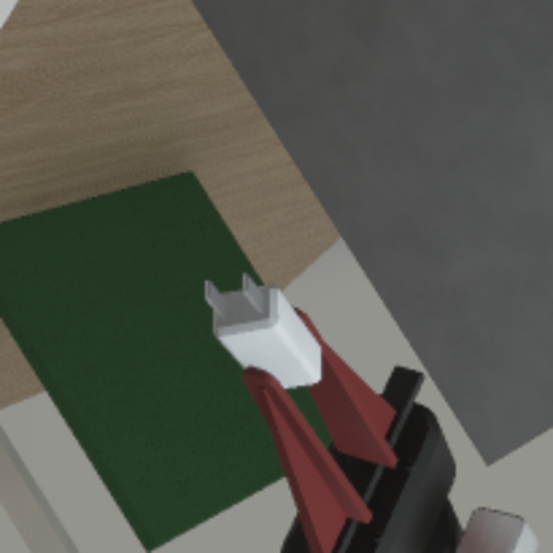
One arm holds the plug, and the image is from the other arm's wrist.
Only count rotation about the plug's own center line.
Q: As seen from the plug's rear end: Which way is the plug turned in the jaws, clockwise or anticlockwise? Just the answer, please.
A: Clockwise

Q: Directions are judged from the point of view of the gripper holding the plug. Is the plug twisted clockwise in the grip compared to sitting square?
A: Yes

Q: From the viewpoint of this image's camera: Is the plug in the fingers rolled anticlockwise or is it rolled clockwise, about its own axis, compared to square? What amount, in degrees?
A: Anticlockwise, 25°

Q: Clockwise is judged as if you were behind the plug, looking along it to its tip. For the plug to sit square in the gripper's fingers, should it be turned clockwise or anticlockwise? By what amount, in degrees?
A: Anticlockwise, 25°
